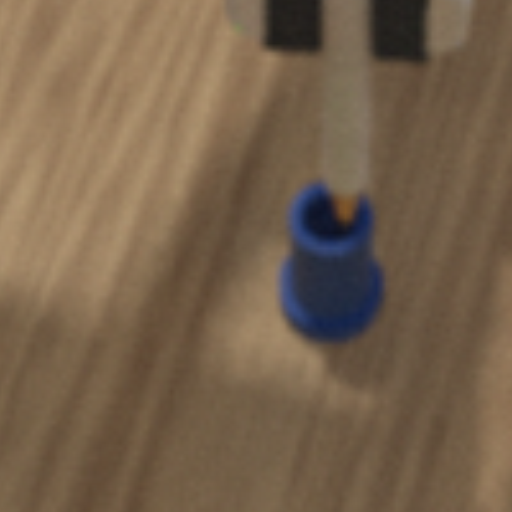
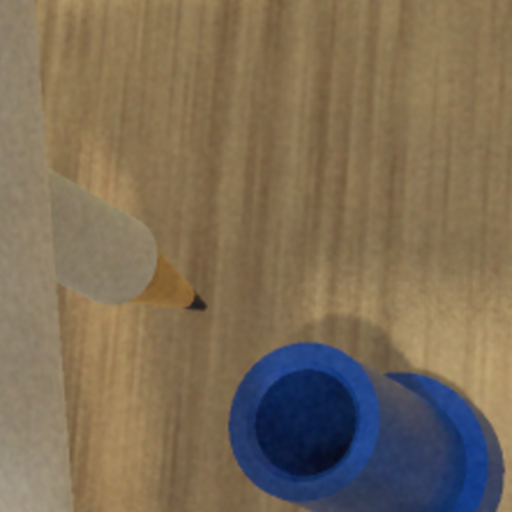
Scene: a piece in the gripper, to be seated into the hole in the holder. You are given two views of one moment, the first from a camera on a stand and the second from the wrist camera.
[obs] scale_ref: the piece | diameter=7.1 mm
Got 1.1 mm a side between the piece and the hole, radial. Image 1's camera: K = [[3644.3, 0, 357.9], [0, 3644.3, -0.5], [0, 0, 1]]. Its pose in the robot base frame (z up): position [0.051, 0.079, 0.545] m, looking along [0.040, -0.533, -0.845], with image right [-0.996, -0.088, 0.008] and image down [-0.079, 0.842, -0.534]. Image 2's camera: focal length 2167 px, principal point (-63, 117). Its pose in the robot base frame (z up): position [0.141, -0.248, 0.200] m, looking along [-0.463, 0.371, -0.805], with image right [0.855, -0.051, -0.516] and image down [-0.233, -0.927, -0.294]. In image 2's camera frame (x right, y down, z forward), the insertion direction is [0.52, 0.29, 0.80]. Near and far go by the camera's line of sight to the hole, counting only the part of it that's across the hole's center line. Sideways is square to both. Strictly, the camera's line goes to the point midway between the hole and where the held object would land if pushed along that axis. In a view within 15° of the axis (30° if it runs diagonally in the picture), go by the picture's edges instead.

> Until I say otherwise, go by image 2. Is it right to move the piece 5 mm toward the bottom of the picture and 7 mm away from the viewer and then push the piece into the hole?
Not yet. That move goes the wrong way. Move the piece 5 mm toward the bottom of the picture and 7 mm toward the viewer. Then guide it straight in.
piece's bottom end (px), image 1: (345, 227)
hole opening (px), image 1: (331, 217)
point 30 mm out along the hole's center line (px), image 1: (331, 123)
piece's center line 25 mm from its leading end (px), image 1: (346, 147)
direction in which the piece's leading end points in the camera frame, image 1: [-0.01, 0.54, 0.84]
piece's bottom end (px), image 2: (203, 306)
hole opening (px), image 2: (302, 421)
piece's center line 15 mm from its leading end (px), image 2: (122, 264)
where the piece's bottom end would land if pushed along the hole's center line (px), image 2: (259, 336)
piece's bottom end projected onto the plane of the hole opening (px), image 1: (345, 262)

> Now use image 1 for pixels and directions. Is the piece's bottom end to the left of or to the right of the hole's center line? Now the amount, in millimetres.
2 mm right

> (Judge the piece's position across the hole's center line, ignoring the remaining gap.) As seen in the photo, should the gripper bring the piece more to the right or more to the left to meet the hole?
It should bring it more to the left.

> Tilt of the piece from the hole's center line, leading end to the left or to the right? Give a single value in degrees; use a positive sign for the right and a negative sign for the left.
0
